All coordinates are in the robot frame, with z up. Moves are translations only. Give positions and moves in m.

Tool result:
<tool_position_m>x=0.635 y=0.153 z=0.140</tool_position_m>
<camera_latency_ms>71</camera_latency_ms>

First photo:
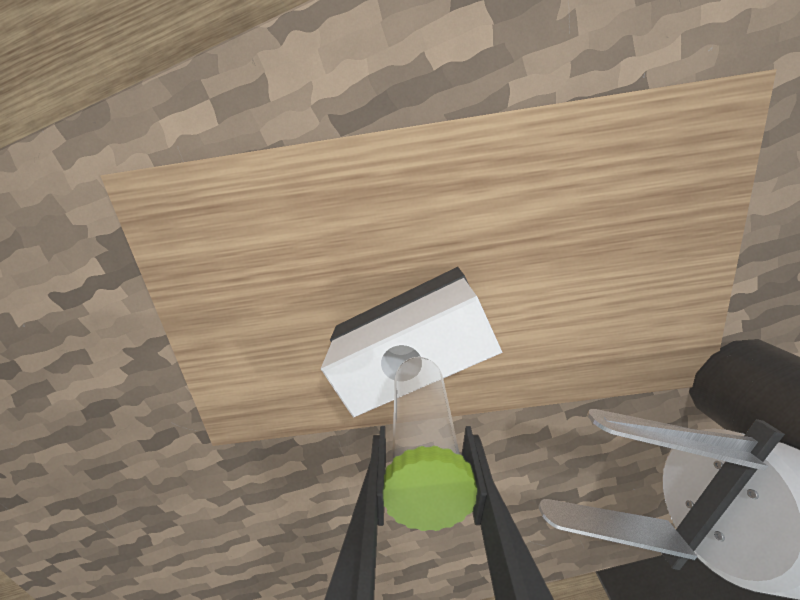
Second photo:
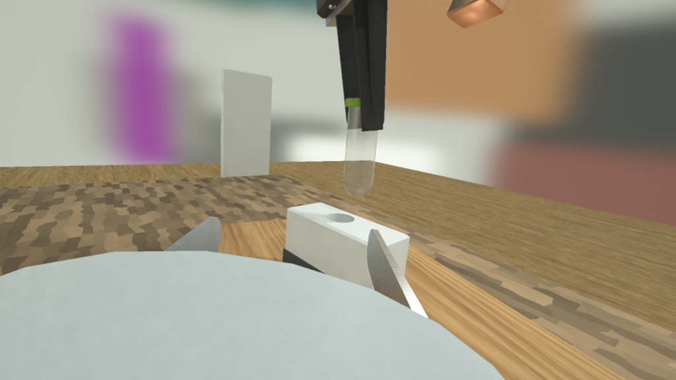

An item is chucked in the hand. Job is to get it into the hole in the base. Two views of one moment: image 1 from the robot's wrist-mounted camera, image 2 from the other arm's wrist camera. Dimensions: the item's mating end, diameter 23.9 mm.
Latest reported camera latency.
71 ms
